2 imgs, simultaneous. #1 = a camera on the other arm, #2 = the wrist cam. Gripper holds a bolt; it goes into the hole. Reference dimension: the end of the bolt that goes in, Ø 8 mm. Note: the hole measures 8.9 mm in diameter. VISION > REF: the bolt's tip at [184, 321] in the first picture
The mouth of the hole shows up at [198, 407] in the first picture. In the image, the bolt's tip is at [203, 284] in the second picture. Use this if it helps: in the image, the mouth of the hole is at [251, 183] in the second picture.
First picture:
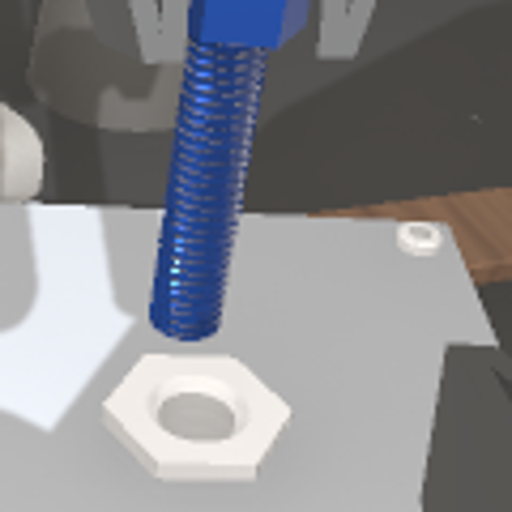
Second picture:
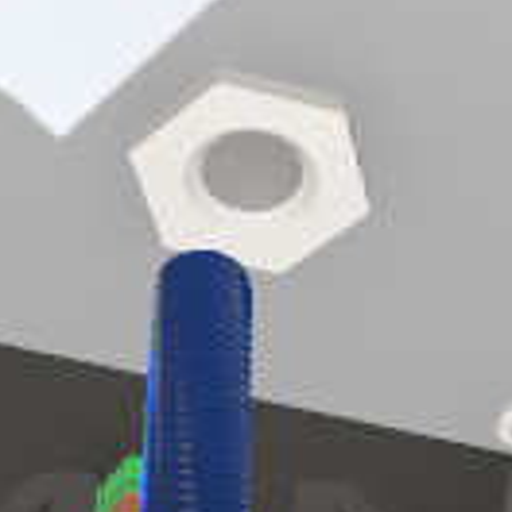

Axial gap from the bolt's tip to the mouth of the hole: 13 mm

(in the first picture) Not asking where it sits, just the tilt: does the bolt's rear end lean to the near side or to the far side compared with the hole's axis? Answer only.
Far side

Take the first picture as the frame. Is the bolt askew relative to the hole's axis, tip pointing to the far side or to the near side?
Near side
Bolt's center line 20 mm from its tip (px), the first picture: [210, 157]

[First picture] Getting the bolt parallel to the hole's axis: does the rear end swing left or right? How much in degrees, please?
Left, 0.3°

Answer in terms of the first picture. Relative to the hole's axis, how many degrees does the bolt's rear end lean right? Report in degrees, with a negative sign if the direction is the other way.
0.3
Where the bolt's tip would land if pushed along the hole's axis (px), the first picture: [170, 413]
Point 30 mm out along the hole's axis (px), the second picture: [239, 436]
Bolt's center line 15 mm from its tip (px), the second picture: [198, 412]
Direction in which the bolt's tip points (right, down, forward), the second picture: [-0.01, -0.71, 0.70]
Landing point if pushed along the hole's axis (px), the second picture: [210, 183]

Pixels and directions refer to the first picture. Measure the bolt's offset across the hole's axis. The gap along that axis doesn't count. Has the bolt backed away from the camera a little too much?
No

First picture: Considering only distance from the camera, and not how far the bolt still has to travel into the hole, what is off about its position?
It is too close to the camera

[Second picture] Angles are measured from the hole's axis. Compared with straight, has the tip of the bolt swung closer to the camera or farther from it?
farther

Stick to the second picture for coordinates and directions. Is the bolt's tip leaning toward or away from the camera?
It's leaning away from the camera.

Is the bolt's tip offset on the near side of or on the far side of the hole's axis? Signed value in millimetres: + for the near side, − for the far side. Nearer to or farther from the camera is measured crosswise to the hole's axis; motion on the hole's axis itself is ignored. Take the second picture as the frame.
0
